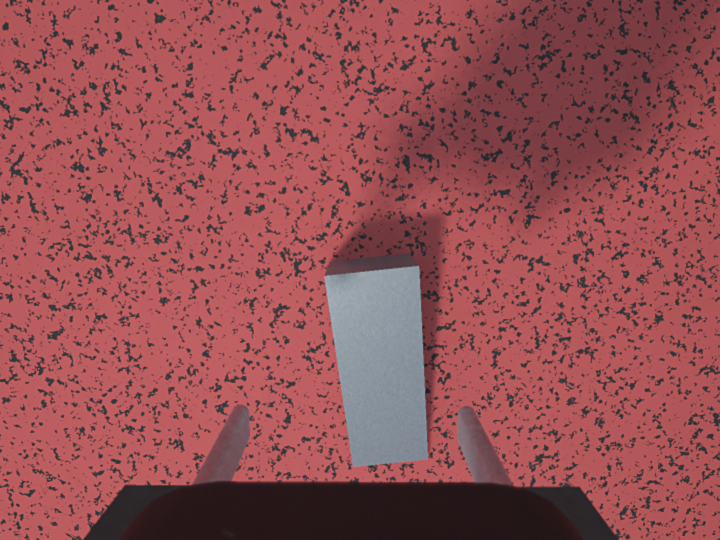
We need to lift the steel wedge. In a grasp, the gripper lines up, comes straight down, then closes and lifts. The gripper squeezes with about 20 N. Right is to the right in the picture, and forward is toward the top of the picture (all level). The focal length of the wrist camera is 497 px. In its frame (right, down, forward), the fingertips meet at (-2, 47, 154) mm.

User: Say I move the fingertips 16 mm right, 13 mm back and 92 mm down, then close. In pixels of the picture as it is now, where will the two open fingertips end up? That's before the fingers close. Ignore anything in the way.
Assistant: (322, 358) and (451, 359)

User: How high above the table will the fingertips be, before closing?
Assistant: 14 mm

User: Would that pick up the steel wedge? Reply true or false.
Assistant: true
